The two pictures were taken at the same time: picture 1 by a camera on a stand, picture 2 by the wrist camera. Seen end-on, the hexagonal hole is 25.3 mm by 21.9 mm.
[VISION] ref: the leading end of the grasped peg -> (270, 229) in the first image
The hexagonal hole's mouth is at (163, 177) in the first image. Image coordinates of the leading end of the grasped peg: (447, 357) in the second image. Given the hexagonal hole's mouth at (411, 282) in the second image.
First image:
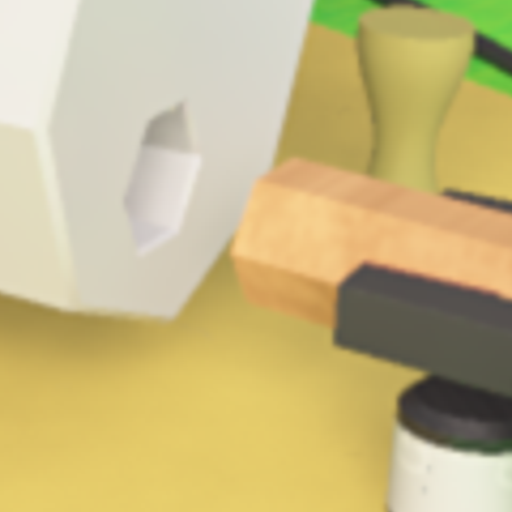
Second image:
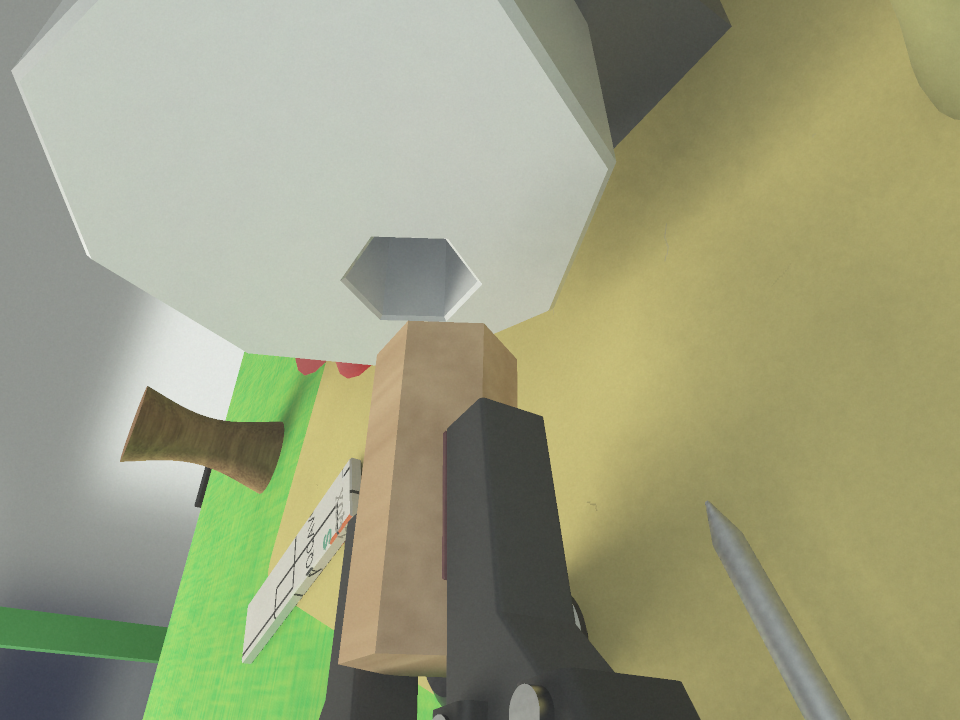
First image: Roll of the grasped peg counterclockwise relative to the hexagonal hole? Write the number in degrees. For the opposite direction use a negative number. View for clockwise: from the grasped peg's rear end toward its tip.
2

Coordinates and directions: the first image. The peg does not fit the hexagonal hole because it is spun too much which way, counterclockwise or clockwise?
counterclockwise

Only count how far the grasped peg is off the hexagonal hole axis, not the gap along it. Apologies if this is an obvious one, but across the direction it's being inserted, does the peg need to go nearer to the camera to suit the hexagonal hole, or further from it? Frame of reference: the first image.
nearer

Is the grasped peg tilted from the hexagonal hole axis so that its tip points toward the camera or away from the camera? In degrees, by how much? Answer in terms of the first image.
Away, 4 degrees

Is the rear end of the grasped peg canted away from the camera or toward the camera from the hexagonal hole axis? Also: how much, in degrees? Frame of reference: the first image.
Toward, 4 degrees

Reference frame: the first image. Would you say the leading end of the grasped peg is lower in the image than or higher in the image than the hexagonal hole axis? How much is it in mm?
Lower, 4.0 mm

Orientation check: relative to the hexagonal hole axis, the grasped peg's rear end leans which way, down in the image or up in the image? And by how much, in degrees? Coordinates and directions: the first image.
Down, 2 degrees

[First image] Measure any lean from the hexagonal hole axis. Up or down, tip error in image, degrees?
Up 2°
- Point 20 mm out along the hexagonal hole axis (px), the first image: (276, 205)
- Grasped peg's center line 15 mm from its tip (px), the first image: (355, 253)
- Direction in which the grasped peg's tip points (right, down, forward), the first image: [-0.76, -0.23, 0.61]
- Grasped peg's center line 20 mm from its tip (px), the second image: (440, 463)
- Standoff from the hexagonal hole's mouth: 17.6 mm
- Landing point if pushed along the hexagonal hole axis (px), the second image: (448, 282)
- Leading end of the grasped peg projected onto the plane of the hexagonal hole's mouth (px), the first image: (172, 205)
